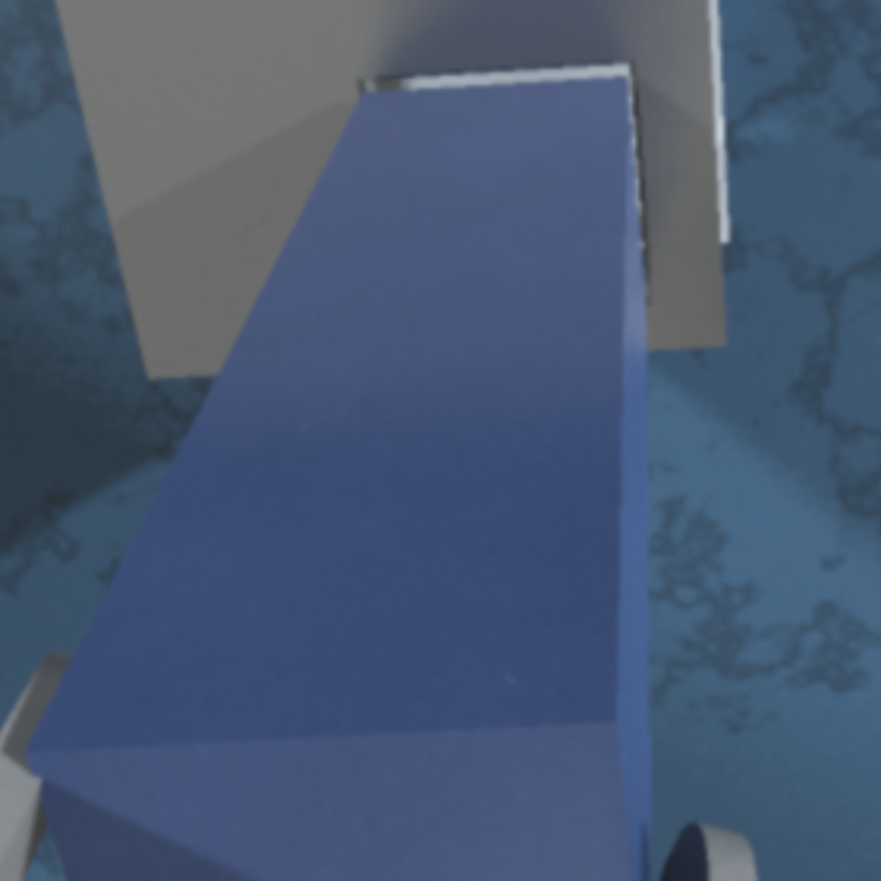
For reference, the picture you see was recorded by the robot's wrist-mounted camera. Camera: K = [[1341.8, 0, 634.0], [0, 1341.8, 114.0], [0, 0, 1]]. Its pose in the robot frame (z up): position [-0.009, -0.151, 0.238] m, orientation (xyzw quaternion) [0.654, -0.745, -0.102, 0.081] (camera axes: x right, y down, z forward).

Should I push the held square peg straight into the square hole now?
Yes. It's lined up and straight, so guide it straight in.
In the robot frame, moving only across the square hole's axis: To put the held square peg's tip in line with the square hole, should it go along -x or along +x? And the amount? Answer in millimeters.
+x, 0.1 mm
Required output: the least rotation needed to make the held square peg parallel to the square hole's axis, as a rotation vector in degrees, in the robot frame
[0, 0, 0]
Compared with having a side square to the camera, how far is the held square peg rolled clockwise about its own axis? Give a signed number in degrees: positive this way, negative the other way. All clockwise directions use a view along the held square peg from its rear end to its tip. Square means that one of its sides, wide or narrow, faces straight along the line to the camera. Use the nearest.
-16
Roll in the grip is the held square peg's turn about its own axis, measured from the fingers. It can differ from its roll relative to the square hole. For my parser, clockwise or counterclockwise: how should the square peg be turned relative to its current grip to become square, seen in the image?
clockwise
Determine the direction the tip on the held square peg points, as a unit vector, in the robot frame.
[0.13, -0.01, -0.99]
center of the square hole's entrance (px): [510, 195]
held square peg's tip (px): [508, 203]
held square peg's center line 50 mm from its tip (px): [470, 395]
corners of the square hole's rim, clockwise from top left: [363, 83], [629, 66], [646, 299], [399, 313]
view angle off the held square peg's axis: 27 deg
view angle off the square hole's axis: 27 deg
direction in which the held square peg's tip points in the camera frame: [0.00, -0.38, 0.92]
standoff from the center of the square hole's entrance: 2.8 mm
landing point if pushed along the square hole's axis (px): [510, 195]
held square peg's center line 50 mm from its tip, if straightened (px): [470, 395]
